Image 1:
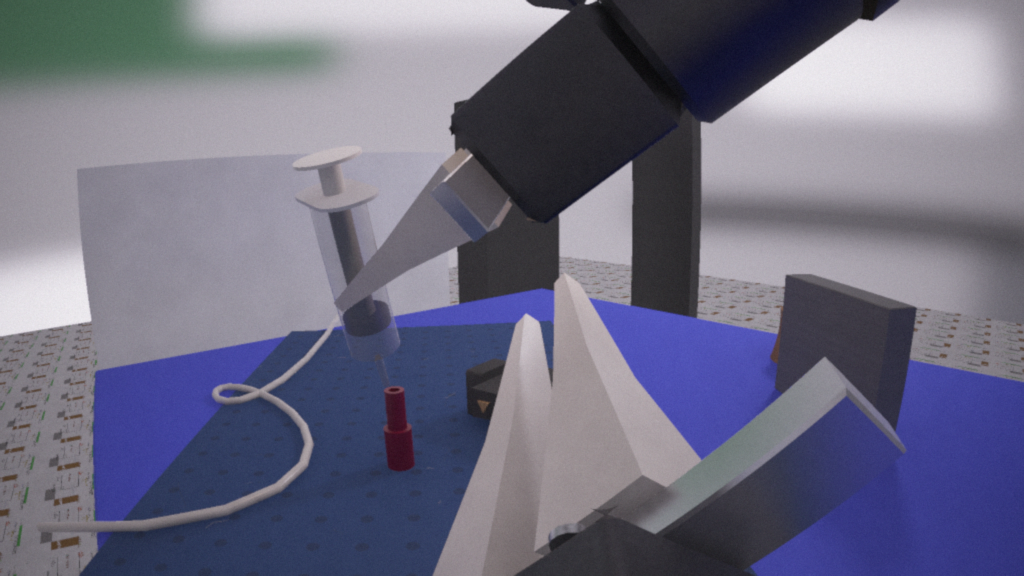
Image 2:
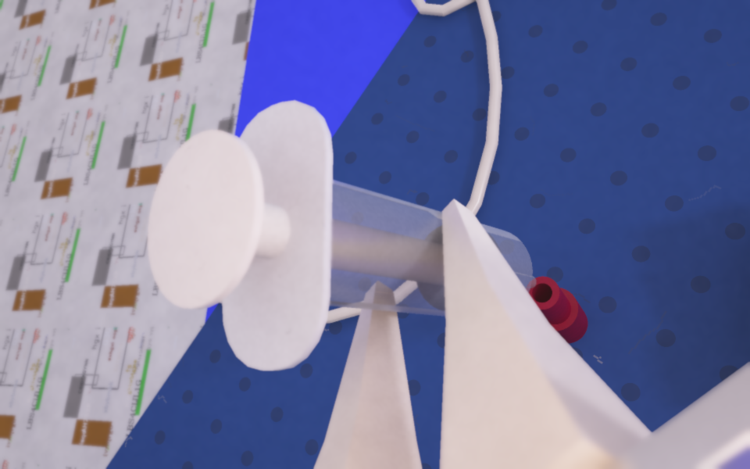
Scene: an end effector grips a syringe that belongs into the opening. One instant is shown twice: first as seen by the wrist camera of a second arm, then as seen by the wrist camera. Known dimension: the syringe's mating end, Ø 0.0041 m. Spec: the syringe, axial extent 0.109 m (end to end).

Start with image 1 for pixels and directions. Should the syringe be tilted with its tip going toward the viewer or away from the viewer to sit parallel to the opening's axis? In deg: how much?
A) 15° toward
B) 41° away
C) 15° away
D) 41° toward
A

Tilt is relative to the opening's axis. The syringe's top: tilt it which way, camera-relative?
Away from the camera.

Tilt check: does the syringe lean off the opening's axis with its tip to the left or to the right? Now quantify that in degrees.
right, 10°

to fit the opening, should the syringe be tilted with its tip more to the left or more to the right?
left

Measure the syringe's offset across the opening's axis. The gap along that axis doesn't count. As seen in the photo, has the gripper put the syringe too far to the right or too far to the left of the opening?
It has put it too far to the left.

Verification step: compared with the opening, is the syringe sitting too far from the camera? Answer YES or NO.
YES
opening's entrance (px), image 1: [394, 389]
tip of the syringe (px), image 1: [386, 384]
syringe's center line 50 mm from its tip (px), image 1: [359, 290]
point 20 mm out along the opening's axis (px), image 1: [390, 349]
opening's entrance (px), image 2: [542, 292]
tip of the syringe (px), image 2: [531, 282]
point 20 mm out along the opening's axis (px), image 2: [526, 273]
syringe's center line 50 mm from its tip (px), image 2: [424, 261]
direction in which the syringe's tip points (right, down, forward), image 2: [0.65, 0.14, 0.75]
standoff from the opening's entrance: 2.4 mm
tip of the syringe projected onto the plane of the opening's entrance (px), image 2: [532, 284]
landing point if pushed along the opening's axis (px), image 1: [386, 389]

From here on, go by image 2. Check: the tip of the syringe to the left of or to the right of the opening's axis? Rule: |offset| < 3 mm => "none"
none

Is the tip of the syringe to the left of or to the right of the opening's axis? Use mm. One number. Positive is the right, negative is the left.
-2.3

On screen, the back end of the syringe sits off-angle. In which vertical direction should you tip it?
Up

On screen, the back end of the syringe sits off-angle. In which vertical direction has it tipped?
Down
